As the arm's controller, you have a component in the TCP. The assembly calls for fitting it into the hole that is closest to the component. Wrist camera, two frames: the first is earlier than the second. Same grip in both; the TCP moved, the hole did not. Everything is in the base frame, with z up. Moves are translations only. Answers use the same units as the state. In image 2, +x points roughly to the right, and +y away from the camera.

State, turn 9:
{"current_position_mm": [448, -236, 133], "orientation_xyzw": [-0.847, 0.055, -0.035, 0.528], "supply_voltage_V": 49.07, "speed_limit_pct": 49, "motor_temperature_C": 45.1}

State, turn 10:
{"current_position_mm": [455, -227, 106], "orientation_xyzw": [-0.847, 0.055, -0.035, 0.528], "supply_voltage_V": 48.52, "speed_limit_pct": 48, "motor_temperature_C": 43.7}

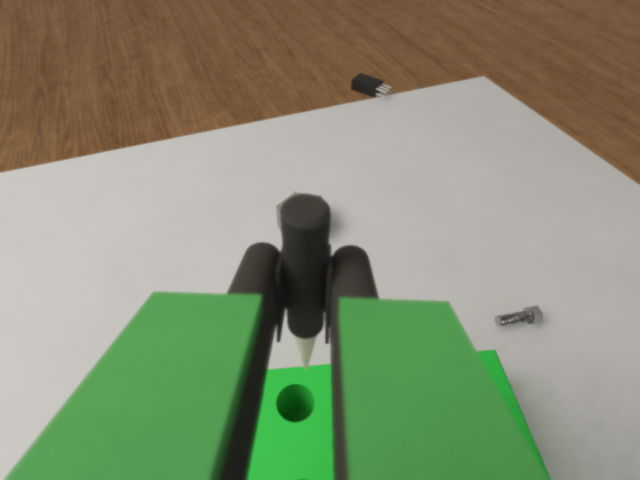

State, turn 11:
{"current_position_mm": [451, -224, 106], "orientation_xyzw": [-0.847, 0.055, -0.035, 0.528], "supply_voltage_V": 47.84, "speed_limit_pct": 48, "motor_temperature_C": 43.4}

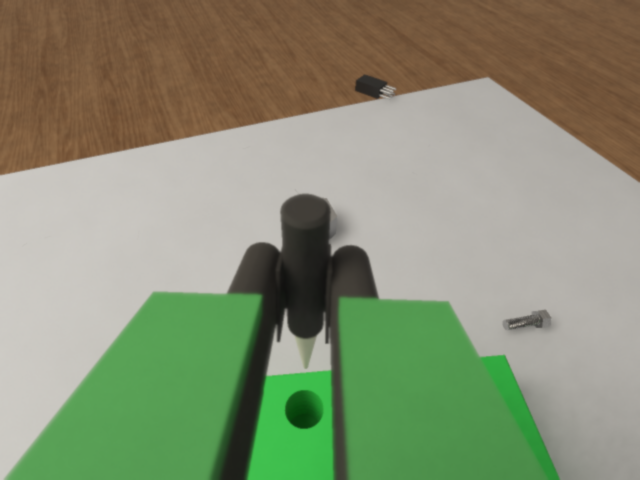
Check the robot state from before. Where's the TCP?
[451, -224, 106]

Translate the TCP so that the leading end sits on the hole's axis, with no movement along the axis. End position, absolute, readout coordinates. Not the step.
[450, -224, 106]

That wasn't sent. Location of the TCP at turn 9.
[448, -236, 133]
